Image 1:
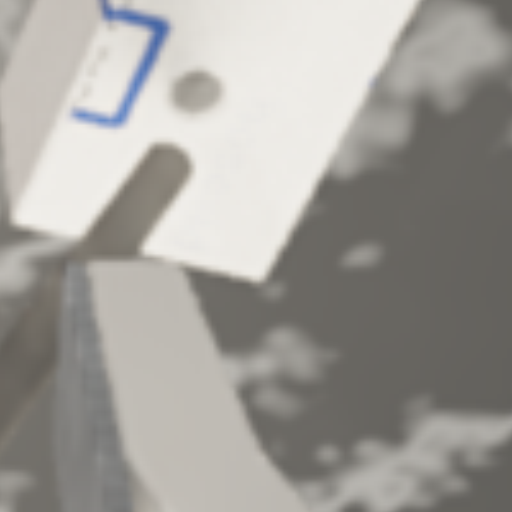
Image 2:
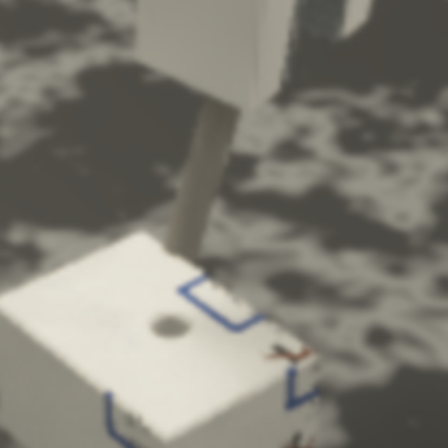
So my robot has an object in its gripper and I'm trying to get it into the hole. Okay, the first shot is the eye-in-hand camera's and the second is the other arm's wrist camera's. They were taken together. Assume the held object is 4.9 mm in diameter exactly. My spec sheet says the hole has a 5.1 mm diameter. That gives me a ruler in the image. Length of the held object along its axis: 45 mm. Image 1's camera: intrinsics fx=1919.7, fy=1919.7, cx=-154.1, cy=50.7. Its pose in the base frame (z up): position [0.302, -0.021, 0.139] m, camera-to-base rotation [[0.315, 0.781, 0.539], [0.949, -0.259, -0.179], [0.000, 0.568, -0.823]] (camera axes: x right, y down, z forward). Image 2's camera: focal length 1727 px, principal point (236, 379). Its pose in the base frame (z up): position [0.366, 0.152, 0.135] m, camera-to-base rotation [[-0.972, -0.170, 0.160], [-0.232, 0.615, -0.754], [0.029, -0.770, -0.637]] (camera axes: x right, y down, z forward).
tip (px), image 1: (169, 163)
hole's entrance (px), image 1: (197, 95)
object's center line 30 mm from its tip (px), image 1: (21, 367)
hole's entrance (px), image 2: (170, 324)
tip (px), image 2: (178, 255)
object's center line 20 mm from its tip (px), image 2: (222, 109)
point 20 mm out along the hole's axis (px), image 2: (171, 199)
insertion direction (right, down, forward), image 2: [-0.03, 0.77, 0.64]
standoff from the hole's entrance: 9 mm
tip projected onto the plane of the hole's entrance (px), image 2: (178, 307)
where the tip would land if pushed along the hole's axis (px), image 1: (156, 106)
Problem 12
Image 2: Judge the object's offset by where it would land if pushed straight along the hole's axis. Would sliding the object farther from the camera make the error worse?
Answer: Yes
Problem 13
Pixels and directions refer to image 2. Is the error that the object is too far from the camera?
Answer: Yes
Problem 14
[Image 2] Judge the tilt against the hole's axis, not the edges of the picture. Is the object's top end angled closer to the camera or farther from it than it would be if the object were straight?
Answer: It's angled farther from the camera.
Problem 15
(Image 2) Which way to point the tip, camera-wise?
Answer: Away from the camera.
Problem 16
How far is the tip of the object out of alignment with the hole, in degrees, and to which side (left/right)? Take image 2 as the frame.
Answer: 16 degrees, left
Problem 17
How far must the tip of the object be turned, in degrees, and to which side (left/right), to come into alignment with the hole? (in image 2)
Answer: 16 degrees, right
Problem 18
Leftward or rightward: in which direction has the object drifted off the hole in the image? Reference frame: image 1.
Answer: Leftward
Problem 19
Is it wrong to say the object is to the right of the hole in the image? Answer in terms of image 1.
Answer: Yes
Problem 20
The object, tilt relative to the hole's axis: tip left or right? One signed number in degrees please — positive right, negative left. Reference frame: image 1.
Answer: 29
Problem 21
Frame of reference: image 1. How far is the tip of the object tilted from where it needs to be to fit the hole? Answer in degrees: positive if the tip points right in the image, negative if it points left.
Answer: +29°
